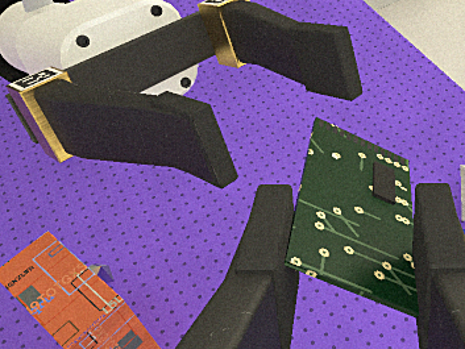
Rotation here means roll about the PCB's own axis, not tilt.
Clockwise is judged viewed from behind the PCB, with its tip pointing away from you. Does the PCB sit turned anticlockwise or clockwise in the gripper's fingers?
clockwise
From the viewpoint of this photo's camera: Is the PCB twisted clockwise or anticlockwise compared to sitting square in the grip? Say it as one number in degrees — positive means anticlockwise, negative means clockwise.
-28
